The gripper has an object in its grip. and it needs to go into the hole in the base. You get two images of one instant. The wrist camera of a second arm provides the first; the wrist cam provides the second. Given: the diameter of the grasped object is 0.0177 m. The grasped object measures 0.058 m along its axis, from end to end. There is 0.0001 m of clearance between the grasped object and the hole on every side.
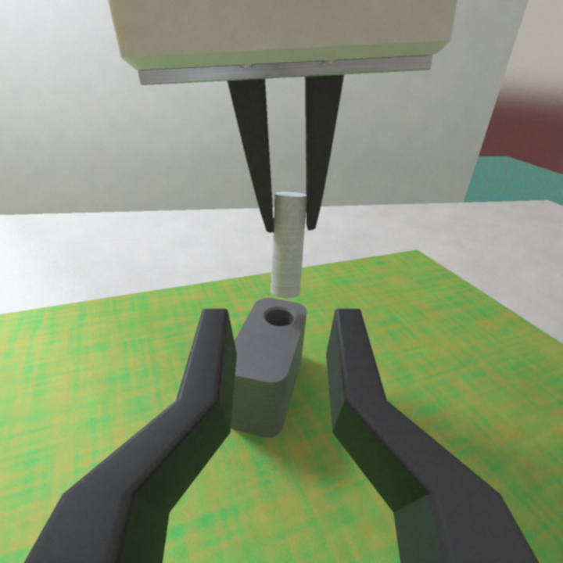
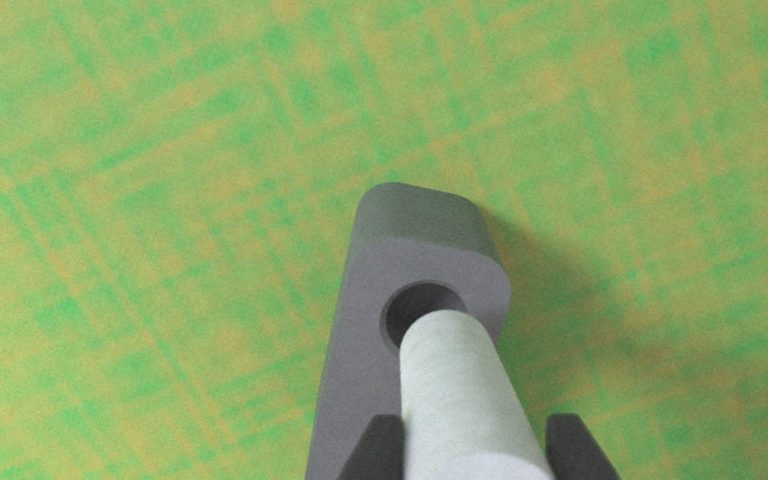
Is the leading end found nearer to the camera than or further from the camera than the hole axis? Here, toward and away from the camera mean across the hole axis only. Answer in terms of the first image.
further
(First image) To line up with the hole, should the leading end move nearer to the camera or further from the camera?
nearer
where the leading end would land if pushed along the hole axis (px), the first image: (283, 314)
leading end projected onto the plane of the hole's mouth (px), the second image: (439, 316)
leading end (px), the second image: (446, 355)
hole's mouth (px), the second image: (427, 324)
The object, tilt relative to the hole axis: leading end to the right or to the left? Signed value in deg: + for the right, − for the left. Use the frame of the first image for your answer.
1
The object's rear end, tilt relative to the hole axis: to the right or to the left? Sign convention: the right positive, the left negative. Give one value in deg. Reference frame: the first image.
-1
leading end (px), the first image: (285, 292)
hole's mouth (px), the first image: (279, 316)
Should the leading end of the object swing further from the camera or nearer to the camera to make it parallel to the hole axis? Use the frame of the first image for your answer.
further
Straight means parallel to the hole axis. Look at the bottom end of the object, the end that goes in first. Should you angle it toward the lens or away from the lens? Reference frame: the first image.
away
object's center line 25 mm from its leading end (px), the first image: (287, 252)
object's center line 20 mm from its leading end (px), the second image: (456, 395)
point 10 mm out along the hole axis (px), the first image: (280, 302)
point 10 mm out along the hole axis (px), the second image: (430, 347)
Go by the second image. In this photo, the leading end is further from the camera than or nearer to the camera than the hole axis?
nearer
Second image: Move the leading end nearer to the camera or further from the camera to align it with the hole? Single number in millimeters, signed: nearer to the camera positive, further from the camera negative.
-1.4
